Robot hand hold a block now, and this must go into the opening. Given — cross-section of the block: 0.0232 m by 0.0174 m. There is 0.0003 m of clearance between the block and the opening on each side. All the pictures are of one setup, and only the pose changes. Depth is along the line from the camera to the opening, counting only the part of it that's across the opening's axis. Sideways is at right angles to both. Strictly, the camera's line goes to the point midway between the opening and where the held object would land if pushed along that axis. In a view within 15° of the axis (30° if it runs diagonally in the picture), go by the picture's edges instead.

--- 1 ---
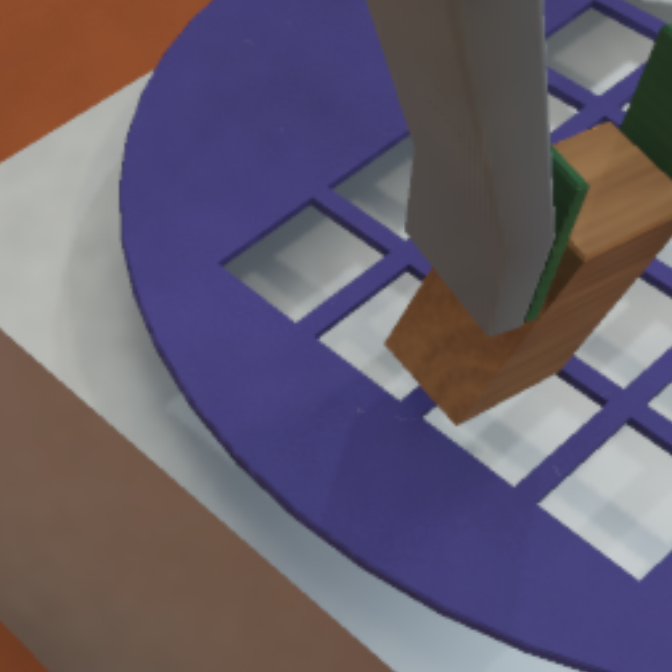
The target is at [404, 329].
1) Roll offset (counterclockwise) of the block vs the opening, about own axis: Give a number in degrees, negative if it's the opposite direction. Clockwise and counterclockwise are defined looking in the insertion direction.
-8

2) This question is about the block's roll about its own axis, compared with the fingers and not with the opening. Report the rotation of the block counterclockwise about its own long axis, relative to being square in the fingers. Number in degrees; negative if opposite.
+11
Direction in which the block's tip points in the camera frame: [-0.17, 0.52, 0.84]
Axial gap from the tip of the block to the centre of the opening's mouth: 3 mm

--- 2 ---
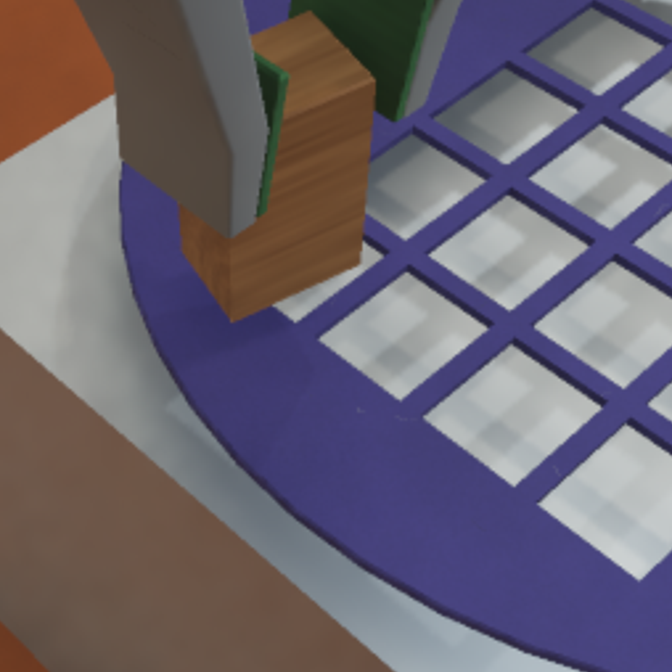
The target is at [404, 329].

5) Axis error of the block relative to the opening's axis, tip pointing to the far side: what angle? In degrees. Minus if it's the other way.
+4

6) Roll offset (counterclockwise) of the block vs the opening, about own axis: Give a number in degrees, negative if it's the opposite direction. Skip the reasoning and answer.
-17

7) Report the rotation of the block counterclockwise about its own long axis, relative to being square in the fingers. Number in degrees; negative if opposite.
-18
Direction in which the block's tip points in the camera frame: [0.14, 0.53, 0.84]
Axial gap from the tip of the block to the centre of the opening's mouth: 7 mm
